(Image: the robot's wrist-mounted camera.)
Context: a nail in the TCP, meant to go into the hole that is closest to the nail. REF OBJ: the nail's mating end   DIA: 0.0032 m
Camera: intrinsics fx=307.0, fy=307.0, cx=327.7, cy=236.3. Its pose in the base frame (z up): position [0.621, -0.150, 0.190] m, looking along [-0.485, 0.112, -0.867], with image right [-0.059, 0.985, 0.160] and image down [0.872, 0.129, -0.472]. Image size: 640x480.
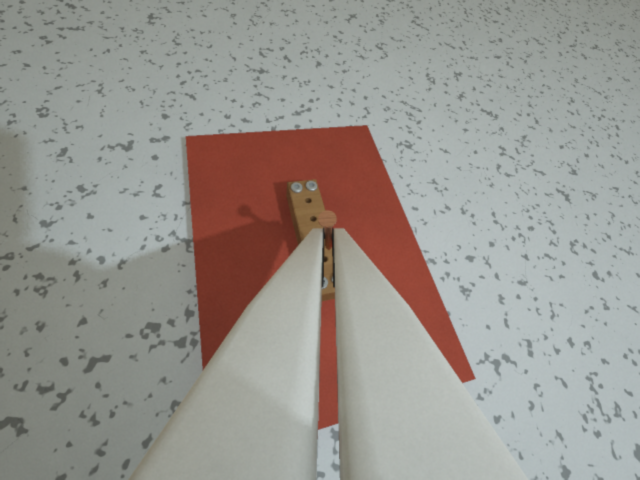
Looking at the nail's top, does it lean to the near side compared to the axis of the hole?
yes

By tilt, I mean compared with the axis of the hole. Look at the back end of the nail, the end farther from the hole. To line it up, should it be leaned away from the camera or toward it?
Away

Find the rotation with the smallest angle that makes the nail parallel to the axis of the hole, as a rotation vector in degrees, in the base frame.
[-10, -5, 0]

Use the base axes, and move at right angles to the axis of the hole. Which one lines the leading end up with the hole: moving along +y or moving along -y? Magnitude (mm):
-y, 0.6 mm

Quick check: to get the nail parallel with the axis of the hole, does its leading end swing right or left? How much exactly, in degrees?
left, 8°

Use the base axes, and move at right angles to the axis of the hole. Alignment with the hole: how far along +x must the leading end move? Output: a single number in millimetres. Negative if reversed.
-0.3

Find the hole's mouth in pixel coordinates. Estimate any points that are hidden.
[324, 258]

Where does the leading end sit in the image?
[328, 250]

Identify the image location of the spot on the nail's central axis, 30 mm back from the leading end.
[327, 221]

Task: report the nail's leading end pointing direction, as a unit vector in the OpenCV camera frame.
[0.02, 0.41, 0.91]

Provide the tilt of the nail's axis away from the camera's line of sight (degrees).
22°

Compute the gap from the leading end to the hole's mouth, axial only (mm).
10.6 mm

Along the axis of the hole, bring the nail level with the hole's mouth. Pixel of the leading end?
[325, 259]
